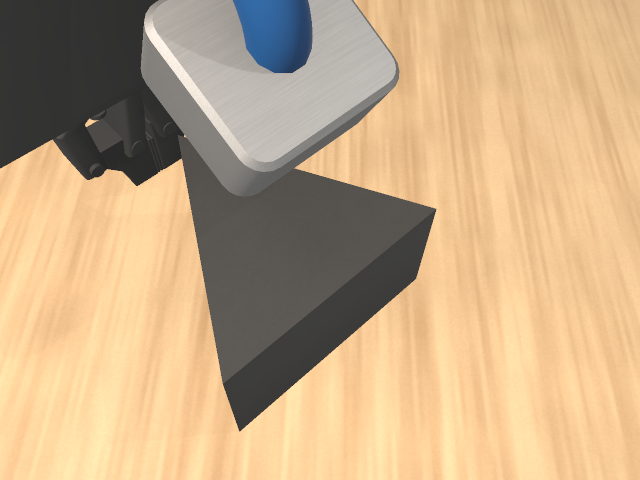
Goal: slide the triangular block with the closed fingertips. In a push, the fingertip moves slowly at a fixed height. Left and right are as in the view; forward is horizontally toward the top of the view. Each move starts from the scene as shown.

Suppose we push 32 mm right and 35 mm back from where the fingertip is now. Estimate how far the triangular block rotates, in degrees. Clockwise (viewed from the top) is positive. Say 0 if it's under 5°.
0

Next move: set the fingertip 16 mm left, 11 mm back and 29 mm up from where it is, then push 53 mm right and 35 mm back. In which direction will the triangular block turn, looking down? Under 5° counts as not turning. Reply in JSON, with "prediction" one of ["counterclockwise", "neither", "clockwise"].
{"prediction": "clockwise"}

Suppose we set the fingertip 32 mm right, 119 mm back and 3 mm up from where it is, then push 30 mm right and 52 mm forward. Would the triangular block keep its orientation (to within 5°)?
Yes.

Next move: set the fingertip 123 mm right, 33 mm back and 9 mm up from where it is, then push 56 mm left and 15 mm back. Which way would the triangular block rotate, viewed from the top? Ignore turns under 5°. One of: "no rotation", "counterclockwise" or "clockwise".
clockwise

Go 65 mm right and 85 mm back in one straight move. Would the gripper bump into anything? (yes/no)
yes

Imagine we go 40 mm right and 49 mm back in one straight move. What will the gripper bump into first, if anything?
The triangular block
